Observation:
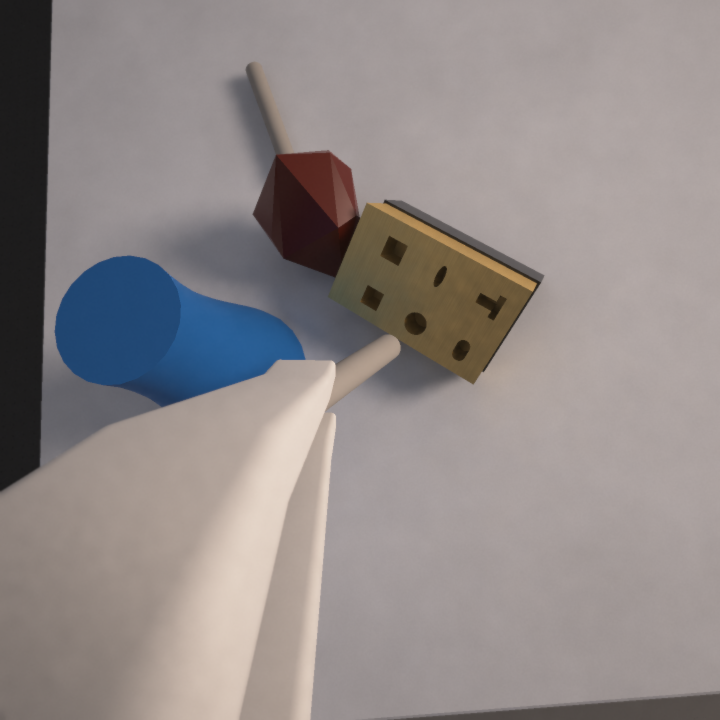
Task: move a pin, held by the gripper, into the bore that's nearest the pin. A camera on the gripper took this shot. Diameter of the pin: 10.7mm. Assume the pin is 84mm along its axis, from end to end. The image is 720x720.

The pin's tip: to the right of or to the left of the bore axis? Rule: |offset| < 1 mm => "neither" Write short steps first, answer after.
Tip at [388, 346], bore at [415, 323]
Gap along the axis ≈ 36.5 mm
Pushed straight in, it lands at [414, 327]
Its miss has a component of 0.3 px to the left
Scale that way ≈ 2.0 px/mm
Offset = 0.3 / 2.0 = 0.2 mm
Final answer: neither
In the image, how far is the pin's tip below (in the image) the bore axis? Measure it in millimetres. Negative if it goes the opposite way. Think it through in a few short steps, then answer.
Tip at [388, 346], bore at [415, 323]
Gap along the axis ≈ 36.5 mm
Pushed straight in, it lands at [414, 327]
Its miss has a component of 3.8 px toward the bottom of the picture
Scale that way ≈ 2.02 px/mm
Offset = 3.8 / 2.02 = 1.9 mm
Final answer: 1.9
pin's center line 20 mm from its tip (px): [369, 360]
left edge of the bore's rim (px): [404, 322]
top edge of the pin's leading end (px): [388, 334]
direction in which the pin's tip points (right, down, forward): [0.42, -0.27, 0.87]
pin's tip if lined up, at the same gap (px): [388, 342]
